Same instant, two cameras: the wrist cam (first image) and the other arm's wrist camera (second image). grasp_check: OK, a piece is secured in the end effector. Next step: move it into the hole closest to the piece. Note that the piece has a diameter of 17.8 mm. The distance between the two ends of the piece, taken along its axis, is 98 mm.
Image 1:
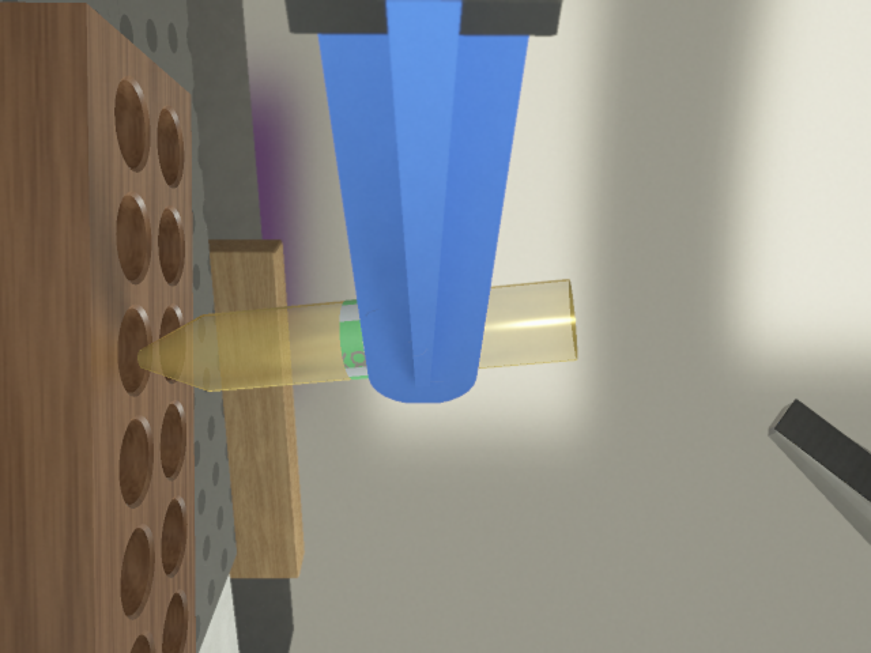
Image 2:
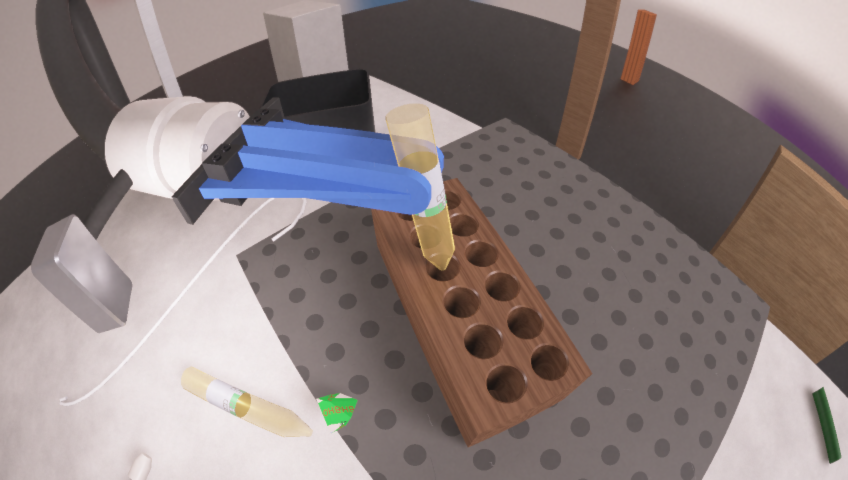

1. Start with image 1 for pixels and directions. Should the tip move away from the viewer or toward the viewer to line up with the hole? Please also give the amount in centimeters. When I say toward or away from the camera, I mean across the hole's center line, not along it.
0.06 cm away
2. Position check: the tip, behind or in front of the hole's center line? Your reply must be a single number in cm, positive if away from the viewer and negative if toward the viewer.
-0.06
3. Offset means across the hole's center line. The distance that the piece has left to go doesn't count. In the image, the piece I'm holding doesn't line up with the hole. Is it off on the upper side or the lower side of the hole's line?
lower
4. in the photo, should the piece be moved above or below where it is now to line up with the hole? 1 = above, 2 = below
1
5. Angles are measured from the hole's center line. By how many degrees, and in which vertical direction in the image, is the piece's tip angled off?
5° down
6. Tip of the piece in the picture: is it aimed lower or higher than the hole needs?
lower
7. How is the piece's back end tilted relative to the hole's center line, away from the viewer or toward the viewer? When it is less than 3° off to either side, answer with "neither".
Toward
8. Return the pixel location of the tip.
[142, 358]
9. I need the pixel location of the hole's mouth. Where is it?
[136, 350]
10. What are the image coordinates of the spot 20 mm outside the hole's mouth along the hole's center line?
[222, 350]
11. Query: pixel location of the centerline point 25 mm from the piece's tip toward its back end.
[245, 349]
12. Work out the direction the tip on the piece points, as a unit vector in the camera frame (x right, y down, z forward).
[-0.99, 0.09, 0.12]
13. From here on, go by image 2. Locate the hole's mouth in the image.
[442, 266]
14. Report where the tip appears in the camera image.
[442, 267]
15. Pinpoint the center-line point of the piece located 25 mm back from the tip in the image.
[435, 238]
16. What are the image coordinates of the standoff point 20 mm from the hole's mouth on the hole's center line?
[443, 244]
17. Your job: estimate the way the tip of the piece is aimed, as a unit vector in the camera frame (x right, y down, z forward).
[0.18, 0.67, 0.72]
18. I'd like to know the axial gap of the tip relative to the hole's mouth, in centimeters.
0.17
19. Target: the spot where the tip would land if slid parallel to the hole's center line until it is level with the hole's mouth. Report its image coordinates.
[442, 269]
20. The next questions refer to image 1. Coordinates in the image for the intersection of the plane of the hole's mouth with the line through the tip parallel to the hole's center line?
[135, 358]
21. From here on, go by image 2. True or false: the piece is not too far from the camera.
True
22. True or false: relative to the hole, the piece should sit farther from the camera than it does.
True
